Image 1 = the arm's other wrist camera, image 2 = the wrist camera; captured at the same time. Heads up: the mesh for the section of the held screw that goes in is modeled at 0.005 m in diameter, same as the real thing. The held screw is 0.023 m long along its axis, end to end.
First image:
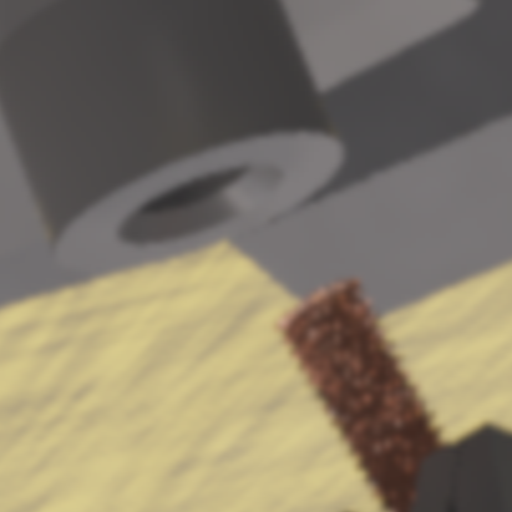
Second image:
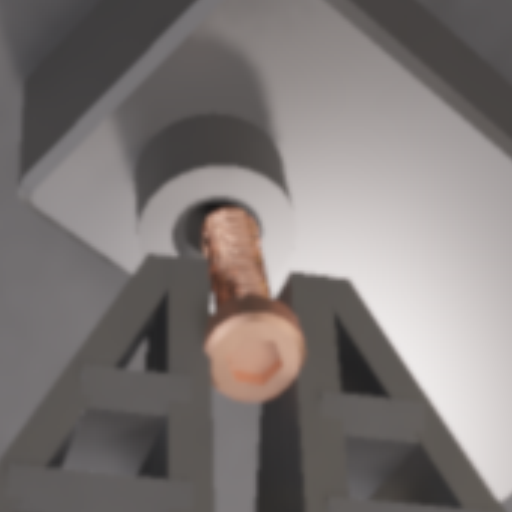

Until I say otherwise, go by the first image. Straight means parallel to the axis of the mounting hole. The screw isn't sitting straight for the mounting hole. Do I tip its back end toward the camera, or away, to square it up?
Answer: Toward
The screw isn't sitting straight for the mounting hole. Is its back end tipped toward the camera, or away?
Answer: Away
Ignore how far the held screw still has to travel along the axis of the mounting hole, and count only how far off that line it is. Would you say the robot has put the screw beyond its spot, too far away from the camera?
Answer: Yes
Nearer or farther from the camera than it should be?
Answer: farther
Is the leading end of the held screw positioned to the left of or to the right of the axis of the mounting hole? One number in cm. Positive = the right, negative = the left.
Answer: 0.4
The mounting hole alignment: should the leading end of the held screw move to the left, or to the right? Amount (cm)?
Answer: 0.4 cm left
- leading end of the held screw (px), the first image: (315, 301)
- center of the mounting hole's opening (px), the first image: (200, 205)
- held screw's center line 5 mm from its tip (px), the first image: (365, 389)
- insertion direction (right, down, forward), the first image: [-0.36, -0.91, 0.21]
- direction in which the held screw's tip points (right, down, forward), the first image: [-0.49, -0.86, 0.14]
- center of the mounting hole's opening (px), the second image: (217, 234)
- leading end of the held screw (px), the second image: (229, 232)
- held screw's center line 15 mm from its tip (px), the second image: (245, 310)
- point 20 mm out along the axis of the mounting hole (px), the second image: (237, 369)
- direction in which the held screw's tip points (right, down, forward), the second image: [-0.06, -0.41, 0.91]
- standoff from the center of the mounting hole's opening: 0.6 cm
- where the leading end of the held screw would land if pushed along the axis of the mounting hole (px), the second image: (223, 195)
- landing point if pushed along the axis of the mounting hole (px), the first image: (272, 193)
